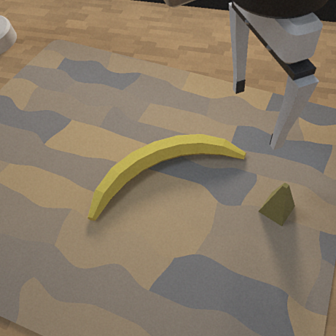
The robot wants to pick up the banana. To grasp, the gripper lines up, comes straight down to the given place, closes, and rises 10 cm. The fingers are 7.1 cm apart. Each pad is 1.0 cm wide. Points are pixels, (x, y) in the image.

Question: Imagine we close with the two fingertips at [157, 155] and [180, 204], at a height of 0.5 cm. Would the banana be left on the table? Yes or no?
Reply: Yes
